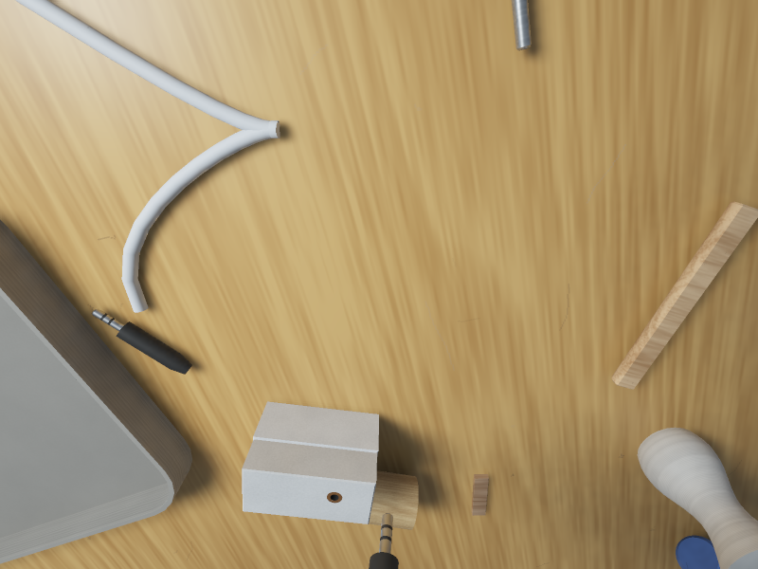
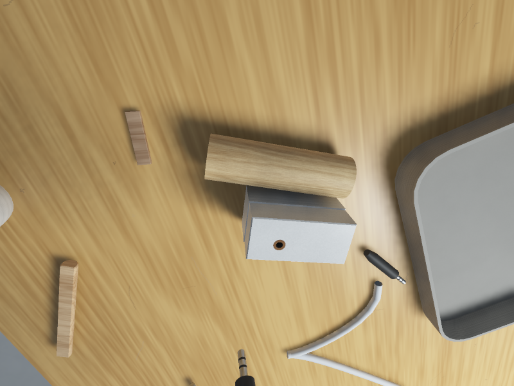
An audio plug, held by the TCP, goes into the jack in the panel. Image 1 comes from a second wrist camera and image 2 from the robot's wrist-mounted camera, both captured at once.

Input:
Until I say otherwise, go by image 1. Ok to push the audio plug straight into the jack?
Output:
Not yet. Tilt the audio plug's back end 4.5° right, pivoting on its tip. Shift the audio plug 20 mm left and 36 mm away from the camera. Then push it straight in.
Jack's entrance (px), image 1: (334, 497)
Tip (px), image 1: (387, 515)
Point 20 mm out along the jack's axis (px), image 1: (328, 544)
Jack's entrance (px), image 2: (279, 245)
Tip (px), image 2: (241, 350)
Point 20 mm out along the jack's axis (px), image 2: (286, 270)
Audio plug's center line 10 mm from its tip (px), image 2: (243, 372)
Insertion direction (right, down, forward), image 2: [-0.09, -0.41, 0.91]
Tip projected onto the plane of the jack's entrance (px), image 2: (238, 297)
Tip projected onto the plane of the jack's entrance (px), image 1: (387, 436)
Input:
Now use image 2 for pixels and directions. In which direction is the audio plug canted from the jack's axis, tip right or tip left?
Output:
Left
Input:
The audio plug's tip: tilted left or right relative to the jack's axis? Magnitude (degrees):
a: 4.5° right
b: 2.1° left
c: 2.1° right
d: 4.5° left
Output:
d
